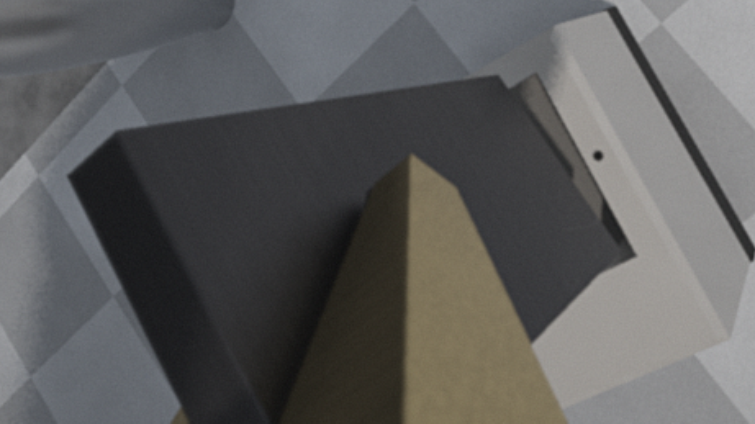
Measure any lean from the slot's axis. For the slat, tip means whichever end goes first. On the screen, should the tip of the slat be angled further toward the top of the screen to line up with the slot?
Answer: Yes
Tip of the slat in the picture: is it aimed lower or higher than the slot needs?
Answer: lower
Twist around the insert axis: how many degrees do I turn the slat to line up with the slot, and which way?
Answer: 8.5°, clockwise
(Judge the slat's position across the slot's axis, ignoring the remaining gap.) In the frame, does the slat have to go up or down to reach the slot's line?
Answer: It has to go down in the frame.
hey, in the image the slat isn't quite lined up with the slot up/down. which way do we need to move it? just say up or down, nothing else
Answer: down
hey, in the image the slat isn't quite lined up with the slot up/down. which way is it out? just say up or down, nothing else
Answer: up
